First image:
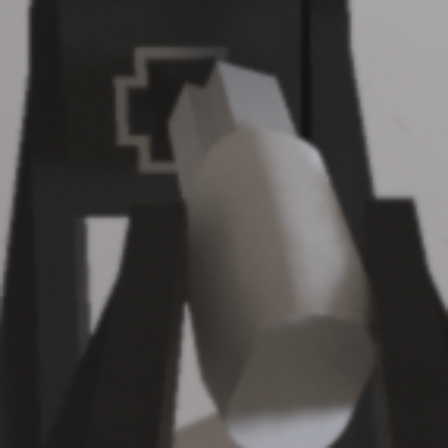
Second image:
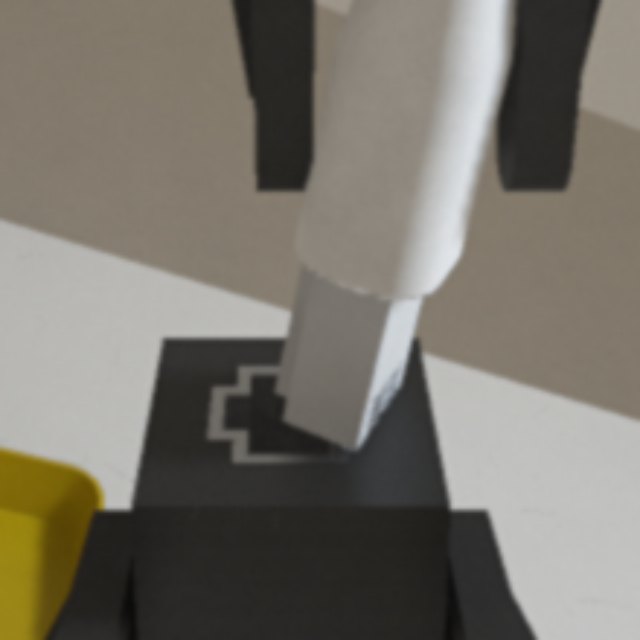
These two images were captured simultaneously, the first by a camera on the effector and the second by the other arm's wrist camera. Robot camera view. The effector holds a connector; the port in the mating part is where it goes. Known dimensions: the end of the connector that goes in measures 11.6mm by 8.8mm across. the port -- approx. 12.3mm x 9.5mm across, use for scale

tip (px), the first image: (225, 116)
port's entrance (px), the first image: (182, 110)
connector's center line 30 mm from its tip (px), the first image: (278, 307)
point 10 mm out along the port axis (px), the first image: (176, 163)
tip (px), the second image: (343, 404)
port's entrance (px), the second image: (290, 412)
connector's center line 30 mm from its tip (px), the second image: (418, 83)
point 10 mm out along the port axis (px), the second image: (290, 311)
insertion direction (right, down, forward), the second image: [0.00, 0.93, 0.37]
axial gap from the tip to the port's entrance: 0.9 mm
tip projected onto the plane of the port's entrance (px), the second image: (342, 413)
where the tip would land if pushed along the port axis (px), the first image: (225, 111)
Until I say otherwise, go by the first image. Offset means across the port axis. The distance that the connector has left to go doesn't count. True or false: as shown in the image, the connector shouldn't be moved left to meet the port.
False
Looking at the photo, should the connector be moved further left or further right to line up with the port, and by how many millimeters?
Further left, 4.5 mm
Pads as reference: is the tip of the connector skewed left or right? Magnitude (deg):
left, 10 degrees
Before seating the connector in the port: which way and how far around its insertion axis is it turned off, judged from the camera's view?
clockwise 23°
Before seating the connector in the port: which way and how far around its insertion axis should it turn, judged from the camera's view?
counterclockwise 23°
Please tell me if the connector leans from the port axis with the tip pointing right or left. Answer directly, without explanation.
left
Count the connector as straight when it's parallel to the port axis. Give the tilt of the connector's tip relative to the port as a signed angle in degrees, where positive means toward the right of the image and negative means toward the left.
-10°
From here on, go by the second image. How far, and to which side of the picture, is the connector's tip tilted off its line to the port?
10° to the left
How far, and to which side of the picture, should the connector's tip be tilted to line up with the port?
10° to the right
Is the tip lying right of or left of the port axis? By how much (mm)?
right, 4.5 mm
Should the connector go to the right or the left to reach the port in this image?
The left
